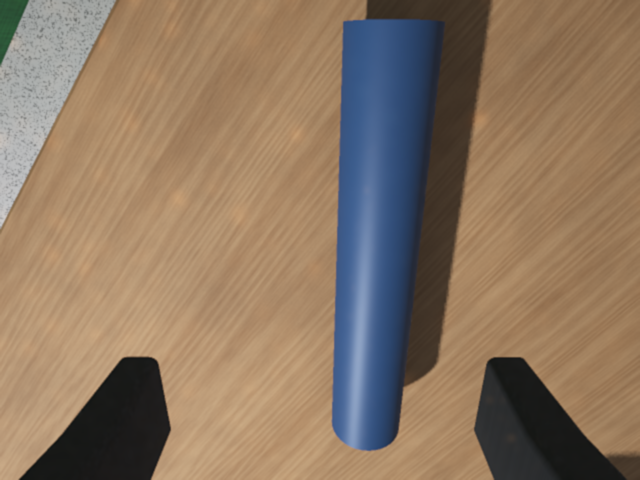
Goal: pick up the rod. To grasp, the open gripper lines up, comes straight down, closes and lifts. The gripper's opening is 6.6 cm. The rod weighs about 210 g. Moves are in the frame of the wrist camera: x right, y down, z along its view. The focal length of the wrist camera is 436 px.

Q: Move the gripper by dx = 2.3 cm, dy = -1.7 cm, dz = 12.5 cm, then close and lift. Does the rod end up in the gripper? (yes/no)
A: yes

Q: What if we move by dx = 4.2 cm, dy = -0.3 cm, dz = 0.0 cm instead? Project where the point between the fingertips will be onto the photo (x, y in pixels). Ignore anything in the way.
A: (523, 384)

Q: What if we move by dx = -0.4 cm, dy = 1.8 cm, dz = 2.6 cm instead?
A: (307, 431)

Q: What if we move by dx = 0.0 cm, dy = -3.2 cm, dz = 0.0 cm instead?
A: (322, 245)

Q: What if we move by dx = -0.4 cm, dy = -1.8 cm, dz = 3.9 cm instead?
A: (307, 289)

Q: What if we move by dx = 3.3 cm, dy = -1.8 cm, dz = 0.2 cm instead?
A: (476, 312)

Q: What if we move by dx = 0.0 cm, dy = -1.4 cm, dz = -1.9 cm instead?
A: (322, 354)

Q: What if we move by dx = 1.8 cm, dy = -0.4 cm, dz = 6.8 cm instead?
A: (369, 319)
